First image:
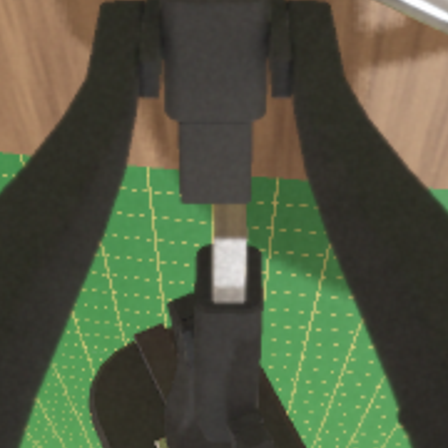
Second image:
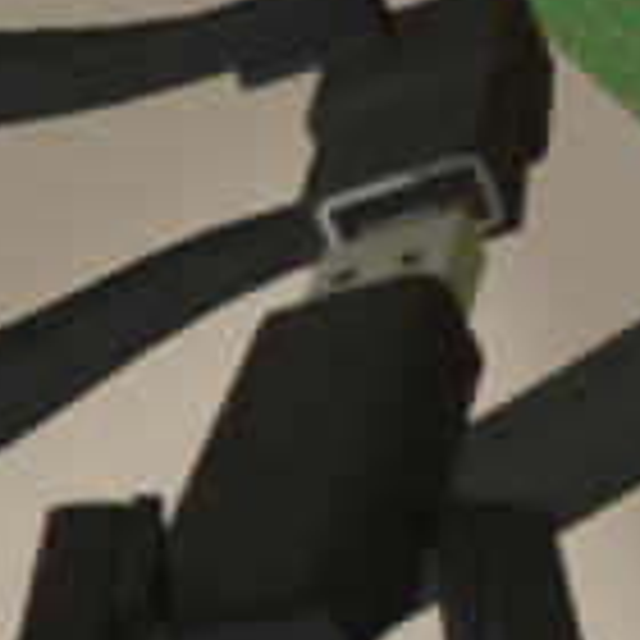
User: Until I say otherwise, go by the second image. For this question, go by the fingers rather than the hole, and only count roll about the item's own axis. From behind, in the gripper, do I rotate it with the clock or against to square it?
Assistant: with
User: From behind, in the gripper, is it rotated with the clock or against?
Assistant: against
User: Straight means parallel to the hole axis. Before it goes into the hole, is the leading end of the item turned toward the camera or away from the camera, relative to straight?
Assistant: toward
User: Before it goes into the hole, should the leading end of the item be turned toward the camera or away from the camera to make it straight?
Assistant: away
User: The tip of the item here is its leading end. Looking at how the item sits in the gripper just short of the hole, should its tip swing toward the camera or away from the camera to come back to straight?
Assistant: Its tip should swing 4° away from the camera.
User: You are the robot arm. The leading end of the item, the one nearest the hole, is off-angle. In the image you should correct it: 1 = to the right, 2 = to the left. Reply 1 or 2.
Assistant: 2
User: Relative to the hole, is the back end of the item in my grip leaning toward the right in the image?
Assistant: No
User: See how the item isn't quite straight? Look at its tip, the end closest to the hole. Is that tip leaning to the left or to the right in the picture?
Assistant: Right
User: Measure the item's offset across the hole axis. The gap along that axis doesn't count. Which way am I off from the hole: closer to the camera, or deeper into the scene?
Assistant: Closer to the camera.
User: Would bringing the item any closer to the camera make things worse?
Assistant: Yes
